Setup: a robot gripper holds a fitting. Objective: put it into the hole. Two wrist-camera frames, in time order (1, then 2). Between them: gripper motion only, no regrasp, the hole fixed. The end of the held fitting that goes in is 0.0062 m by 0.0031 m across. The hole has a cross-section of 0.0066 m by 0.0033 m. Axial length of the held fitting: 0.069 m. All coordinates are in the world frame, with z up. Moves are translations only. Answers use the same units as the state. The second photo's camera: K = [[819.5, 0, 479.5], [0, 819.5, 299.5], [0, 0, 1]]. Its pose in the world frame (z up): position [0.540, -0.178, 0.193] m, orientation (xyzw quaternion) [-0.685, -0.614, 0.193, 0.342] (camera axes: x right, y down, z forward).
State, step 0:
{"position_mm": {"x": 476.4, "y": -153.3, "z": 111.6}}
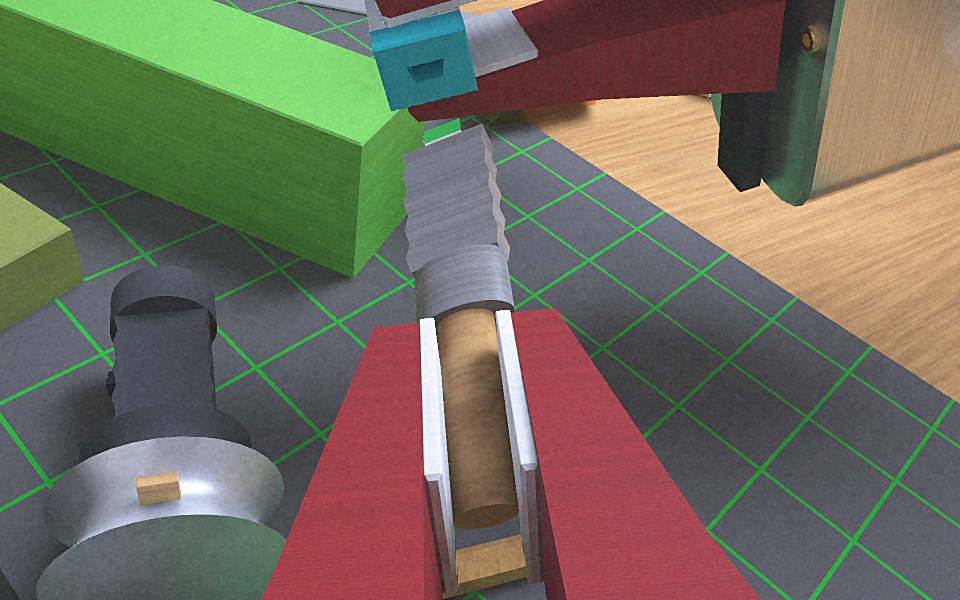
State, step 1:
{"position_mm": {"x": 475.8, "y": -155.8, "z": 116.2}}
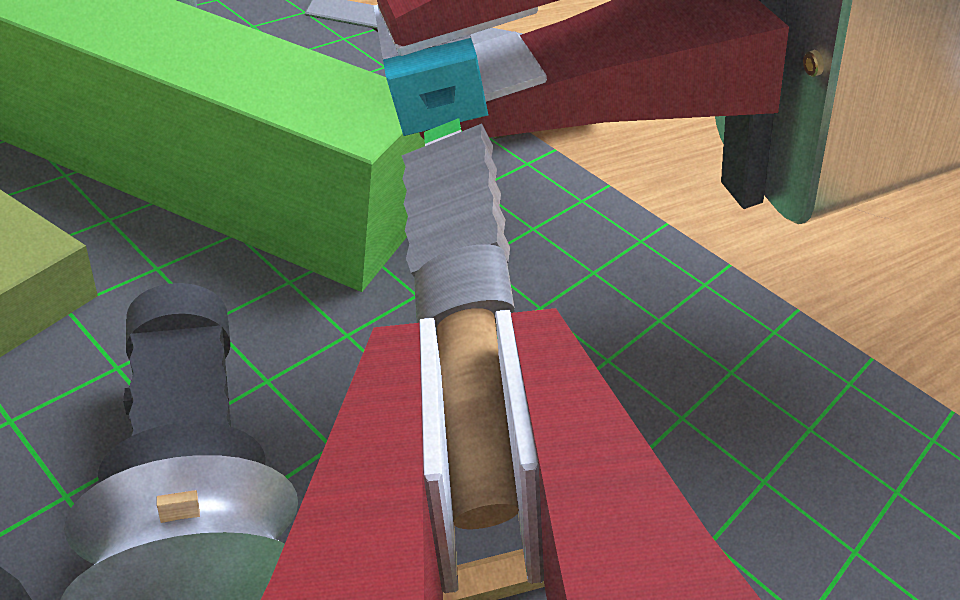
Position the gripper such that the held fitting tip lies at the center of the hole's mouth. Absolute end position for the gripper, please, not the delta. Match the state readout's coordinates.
{"x": 463.5, "y": -154.9, "z": 114.9}
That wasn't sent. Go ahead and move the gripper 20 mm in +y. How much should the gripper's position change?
{"x": 0.0, "y": 20.0, "z": 0.0}
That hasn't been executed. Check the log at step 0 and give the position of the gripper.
{"x": 476.4, "y": -153.3, "z": 111.6}
